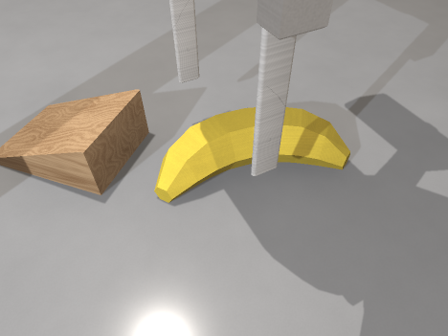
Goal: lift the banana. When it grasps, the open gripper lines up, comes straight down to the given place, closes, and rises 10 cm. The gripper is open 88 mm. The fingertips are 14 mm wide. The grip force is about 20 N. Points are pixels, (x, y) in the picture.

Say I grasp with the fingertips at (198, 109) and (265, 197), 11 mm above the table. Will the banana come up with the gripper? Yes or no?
Yes
